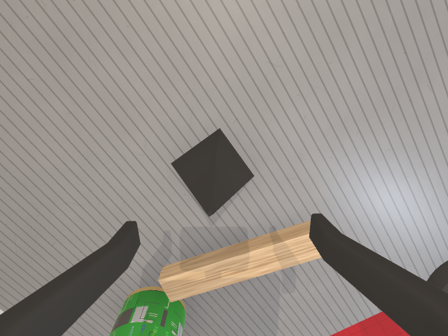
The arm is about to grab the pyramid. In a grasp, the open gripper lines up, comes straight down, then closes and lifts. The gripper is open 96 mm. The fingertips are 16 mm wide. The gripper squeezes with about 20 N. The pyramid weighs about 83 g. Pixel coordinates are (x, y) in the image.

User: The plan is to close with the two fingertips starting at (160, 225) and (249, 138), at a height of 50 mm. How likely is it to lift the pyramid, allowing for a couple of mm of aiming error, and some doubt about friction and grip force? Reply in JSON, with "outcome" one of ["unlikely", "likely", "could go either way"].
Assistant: {"outcome": "likely"}
